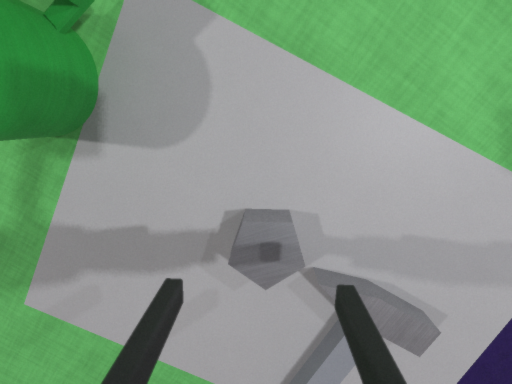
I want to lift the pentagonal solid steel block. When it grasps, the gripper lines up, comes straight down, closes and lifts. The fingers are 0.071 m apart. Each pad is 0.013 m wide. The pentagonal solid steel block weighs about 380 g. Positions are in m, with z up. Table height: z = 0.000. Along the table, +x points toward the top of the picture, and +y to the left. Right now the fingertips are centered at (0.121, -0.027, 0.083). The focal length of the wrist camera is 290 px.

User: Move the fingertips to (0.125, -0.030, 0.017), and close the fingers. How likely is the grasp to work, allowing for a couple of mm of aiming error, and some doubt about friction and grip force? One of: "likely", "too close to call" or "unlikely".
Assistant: likely

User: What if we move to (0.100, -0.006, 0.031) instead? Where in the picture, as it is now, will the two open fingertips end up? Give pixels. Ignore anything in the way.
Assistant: (175, 271) and (281, 275)

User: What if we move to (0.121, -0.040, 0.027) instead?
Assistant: (226, 241) and (335, 245)

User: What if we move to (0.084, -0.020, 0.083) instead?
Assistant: (174, 353) and (315, 359)
